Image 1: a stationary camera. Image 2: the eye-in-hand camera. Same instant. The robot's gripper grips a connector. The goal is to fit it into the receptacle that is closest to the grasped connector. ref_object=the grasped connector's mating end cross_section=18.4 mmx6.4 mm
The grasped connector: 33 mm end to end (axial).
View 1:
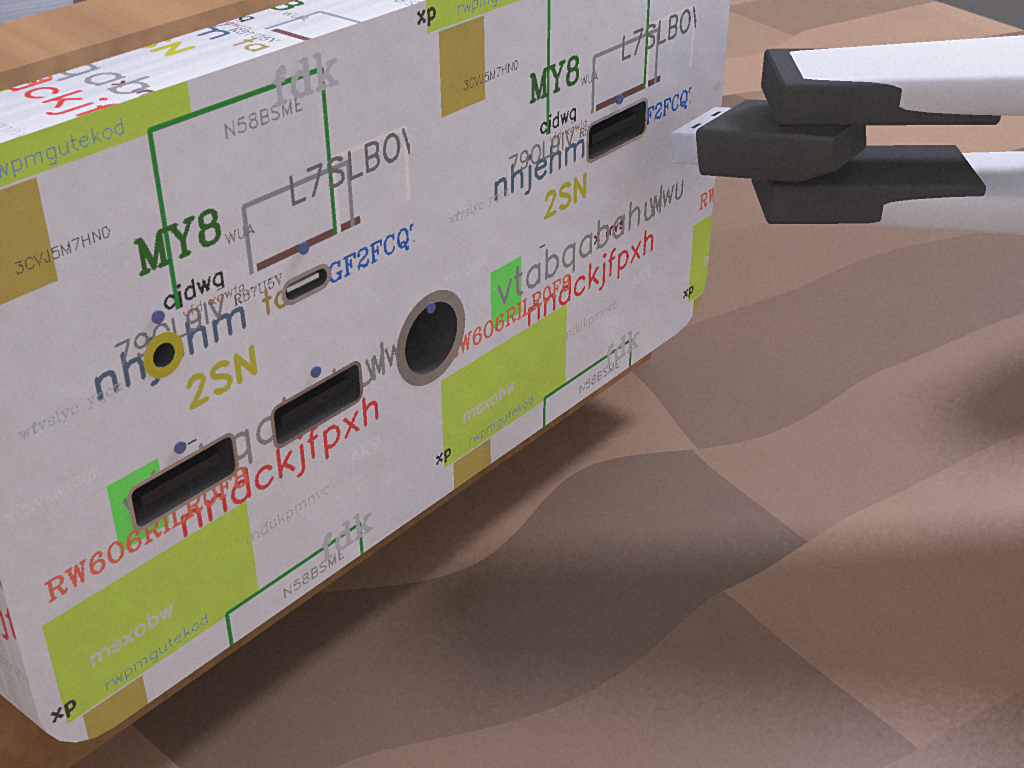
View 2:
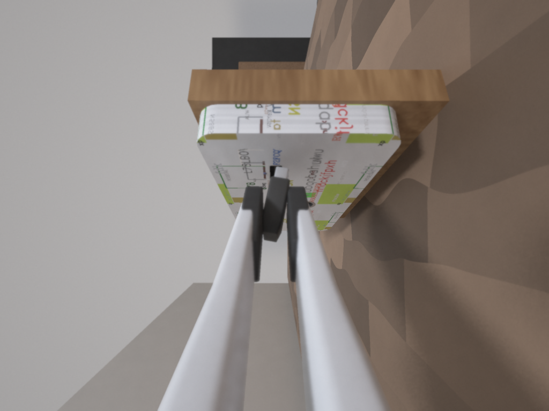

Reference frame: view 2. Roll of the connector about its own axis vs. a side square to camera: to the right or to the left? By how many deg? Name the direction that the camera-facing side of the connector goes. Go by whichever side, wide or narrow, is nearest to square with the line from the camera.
4 degrees left
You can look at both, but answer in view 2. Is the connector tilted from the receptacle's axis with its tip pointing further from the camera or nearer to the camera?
further
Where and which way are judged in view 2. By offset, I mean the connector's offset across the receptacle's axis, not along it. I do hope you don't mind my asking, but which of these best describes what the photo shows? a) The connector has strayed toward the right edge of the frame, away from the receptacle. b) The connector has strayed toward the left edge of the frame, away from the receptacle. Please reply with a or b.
a
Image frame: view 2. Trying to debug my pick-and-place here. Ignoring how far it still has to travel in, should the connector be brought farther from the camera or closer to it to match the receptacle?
Farther
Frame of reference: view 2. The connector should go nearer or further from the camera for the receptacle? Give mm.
Further, 14.1 mm.
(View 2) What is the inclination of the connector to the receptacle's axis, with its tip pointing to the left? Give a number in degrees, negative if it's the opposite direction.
-10
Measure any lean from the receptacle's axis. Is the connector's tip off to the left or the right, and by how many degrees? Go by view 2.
The right, 10°
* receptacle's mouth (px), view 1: (617, 129)
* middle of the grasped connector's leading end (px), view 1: (694, 134)
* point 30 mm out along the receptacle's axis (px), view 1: (750, 168)
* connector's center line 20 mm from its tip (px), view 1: (785, 139)
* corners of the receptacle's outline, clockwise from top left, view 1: (589, 126), (646, 99), (644, 132), (588, 161)
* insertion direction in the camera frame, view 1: [-0.77, -0.34, 0.54]
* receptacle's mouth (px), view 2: (275, 173)
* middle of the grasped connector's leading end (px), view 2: (282, 176)
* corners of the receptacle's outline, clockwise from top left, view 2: (269, 165), (282, 165), (281, 180), (270, 180)
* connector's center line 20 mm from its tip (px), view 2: (275, 211)
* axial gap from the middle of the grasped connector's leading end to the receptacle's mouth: 8.9 mm
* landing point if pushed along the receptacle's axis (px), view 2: (282, 161)
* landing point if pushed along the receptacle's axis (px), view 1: (657, 124)
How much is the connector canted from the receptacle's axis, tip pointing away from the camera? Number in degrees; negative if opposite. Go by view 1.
+1
